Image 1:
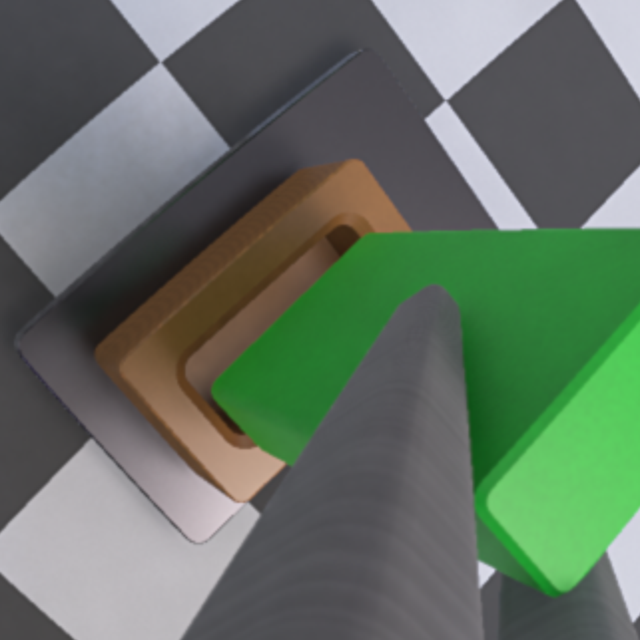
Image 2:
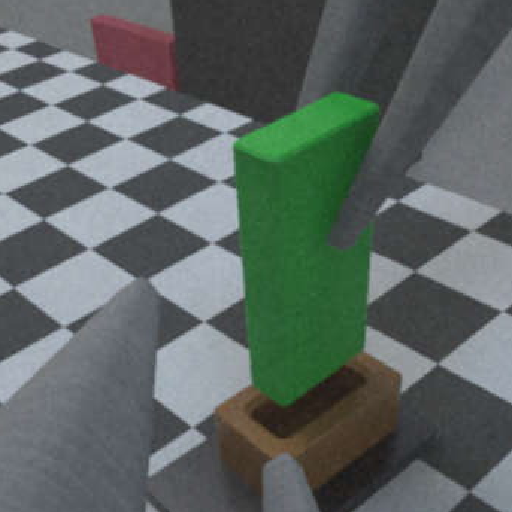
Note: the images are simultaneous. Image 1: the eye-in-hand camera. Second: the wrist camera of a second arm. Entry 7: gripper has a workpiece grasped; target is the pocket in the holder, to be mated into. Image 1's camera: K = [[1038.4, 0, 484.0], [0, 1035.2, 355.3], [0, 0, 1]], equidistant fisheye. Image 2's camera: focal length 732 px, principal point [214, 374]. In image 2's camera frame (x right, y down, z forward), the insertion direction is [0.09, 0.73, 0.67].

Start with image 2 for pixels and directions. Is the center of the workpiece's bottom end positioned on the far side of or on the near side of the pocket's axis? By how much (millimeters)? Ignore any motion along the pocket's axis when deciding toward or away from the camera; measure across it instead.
1.2 mm to the far side
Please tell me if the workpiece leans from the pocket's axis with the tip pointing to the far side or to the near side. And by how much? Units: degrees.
0°
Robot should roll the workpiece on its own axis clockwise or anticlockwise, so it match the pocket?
clockwise
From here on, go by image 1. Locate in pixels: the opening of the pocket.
[297, 329]
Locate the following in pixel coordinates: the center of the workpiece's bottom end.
[319, 340]
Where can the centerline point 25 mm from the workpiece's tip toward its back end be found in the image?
[390, 355]
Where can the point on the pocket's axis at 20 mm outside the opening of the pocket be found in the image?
[347, 338]
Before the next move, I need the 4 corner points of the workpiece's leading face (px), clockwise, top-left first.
[211, 389], [370, 234], [419, 296], [268, 450]
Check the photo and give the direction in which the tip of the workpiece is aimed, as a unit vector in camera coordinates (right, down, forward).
[-0.52, -0.09, 0.85]
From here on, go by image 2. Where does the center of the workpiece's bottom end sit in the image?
[309, 366]
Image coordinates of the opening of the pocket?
[309, 392]
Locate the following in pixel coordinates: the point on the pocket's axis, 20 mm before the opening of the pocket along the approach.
[308, 343]
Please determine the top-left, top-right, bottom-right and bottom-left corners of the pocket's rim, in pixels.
[246, 409], [332, 351], [370, 375], [282, 437]
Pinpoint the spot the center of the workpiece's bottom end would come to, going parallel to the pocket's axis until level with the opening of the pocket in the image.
[309, 389]
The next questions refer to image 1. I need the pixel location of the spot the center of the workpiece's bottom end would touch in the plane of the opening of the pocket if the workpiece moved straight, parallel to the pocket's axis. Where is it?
[296, 336]
